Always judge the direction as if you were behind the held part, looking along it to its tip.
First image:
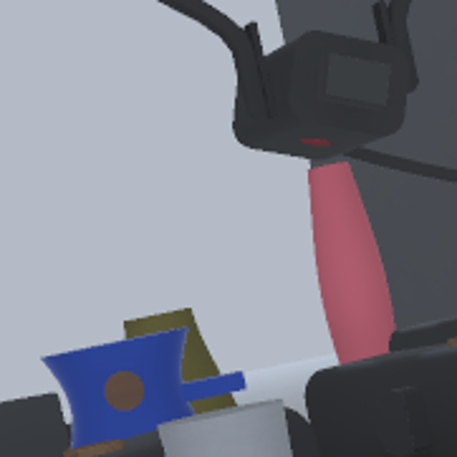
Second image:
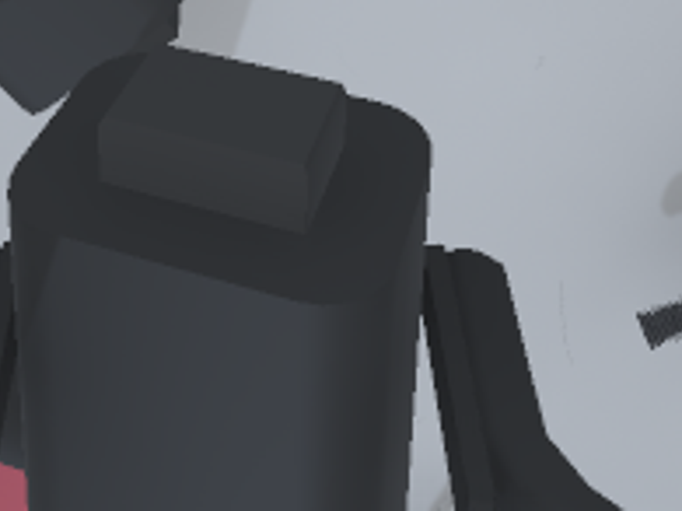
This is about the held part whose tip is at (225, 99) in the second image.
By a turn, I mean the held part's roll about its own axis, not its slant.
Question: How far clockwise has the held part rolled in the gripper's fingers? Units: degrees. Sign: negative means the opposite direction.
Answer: -20
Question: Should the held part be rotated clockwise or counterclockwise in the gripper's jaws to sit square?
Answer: clockwise
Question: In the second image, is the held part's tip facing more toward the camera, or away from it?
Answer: toward
